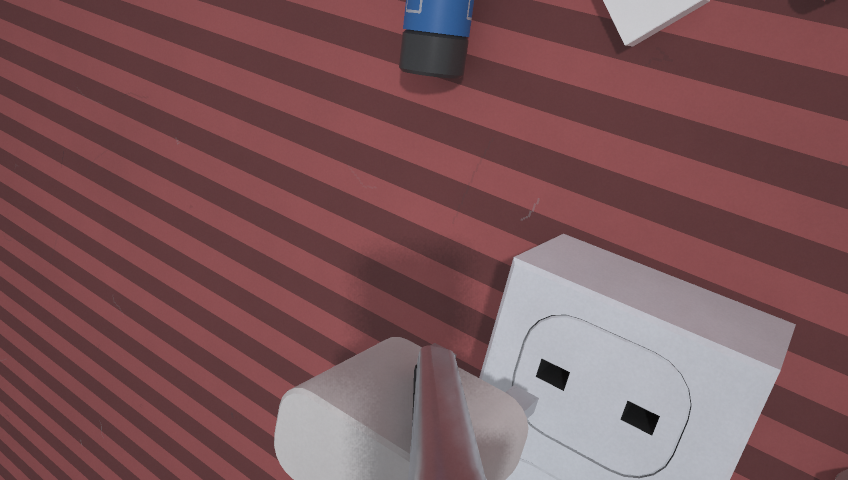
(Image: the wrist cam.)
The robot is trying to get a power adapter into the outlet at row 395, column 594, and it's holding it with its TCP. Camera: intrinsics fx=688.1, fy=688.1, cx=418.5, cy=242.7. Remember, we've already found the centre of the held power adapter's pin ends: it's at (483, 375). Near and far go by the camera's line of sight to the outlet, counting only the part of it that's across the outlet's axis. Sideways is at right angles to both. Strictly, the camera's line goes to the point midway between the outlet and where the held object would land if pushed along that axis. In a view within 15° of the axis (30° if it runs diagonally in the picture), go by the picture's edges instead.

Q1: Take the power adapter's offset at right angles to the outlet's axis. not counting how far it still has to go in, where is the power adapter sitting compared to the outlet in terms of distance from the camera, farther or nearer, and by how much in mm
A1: farther, 11 mm
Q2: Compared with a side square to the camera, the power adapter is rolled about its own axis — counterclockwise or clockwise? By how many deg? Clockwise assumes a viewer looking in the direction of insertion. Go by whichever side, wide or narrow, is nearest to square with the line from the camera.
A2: counterclockwise, 30.9 degrees
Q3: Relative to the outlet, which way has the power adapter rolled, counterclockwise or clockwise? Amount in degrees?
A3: clockwise, 0.5 degrees
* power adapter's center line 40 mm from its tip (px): (383, 450)
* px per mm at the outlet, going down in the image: 4.5
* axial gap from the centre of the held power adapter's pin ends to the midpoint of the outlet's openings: 14 mm
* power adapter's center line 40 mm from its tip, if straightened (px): (383, 449)
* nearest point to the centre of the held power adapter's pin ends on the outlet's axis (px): (574, 418)
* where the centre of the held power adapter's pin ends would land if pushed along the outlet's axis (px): (508, 357)
